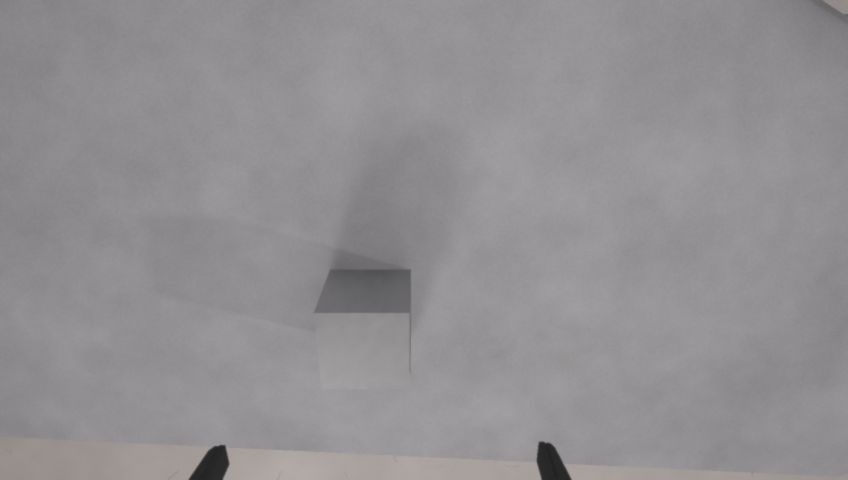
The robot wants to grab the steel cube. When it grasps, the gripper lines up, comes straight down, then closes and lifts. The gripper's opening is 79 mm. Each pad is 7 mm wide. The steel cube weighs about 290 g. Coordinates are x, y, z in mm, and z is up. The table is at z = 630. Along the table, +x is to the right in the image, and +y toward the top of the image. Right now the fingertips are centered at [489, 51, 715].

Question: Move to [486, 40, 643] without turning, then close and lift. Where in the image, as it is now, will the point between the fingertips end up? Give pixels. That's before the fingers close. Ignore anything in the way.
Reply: [388, 329]

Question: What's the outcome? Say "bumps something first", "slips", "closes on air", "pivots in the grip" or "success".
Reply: success
